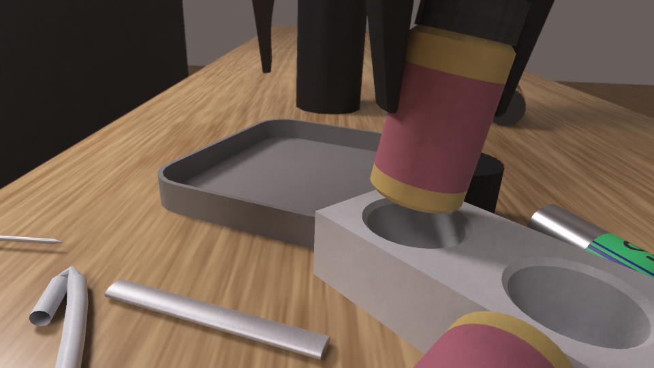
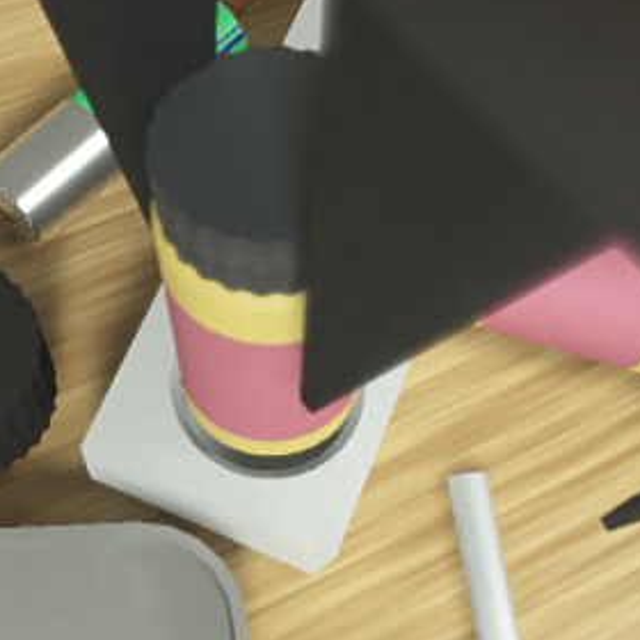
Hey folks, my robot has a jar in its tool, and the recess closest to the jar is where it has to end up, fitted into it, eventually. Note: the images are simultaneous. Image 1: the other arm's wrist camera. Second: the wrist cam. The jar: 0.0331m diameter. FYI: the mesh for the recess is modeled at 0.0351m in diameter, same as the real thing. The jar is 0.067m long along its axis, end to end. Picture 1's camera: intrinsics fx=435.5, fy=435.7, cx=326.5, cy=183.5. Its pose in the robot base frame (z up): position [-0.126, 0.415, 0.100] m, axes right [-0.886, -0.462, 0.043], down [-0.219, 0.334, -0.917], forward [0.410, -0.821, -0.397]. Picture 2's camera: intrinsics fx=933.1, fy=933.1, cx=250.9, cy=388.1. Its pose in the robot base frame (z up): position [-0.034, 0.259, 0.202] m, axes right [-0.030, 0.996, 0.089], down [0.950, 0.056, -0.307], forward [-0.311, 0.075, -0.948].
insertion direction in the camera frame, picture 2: [-0.09, 0.31, 0.95]
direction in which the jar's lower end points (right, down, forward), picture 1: [-0.21, 0.91, 0.36]
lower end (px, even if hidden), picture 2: x=270, y=377
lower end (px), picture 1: x=414, y=194
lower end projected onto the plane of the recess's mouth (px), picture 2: x=265, y=392
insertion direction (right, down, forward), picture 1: [-0.04, 0.92, 0.40]
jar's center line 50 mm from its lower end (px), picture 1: x=458, y=50

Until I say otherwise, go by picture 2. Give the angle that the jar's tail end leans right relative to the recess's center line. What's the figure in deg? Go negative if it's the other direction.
-8

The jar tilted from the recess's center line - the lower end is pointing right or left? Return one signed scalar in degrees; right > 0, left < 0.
8
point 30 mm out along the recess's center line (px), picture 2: x=287, y=326
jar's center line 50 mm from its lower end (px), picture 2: x=271, y=218
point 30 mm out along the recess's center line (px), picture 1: x=427, y=139

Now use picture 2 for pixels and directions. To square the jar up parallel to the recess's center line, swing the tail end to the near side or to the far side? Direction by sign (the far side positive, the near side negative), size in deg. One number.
-6

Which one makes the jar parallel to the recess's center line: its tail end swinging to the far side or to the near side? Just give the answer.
near side
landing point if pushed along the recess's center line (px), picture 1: x=411, y=217

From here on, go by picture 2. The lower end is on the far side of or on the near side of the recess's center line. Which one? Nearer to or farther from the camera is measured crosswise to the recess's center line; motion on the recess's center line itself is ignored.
near side
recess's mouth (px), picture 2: x=268, y=382
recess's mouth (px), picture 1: x=416, y=219

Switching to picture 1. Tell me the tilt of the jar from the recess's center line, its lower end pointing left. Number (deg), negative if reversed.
9

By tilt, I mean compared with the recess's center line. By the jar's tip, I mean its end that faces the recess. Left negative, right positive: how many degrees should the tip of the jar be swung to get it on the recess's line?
9°
